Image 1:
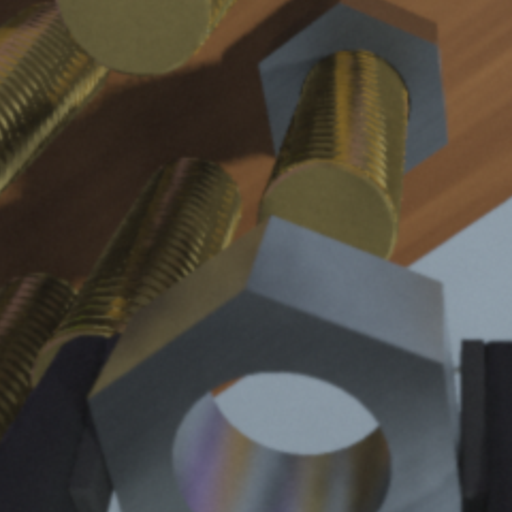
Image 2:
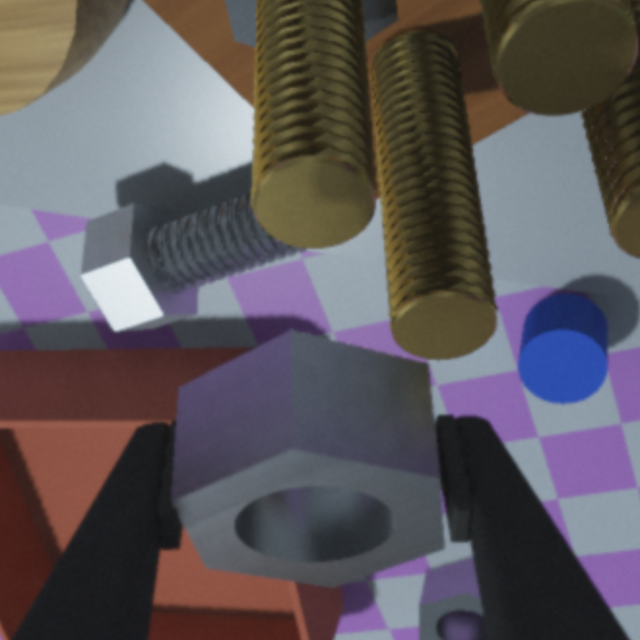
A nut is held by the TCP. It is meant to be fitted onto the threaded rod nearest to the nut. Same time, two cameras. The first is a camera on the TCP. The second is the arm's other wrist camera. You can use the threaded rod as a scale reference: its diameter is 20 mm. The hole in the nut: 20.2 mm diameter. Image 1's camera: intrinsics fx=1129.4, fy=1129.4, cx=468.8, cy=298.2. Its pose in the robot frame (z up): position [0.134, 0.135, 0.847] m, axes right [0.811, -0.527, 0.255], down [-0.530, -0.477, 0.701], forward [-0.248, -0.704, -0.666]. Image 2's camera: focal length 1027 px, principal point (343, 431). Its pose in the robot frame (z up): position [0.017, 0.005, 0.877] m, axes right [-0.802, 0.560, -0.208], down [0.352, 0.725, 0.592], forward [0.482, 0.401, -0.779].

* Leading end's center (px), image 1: (302, 374)
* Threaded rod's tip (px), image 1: (326, 229)
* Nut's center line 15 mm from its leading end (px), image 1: (285, 455)
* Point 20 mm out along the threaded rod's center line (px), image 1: (311, 295)
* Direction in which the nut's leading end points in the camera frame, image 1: [-0.02, -0.44, 0.90]
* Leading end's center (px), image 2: (312, 414)
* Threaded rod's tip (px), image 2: (314, 208)
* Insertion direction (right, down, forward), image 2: [-0.03, -0.83, 0.55]
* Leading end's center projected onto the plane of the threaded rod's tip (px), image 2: (308, 207)
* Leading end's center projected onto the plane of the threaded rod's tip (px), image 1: (333, 230)
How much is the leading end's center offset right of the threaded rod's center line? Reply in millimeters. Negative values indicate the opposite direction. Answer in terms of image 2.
-1.0
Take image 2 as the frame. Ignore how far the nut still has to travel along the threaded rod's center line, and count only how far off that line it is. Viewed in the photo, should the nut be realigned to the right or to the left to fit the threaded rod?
Right
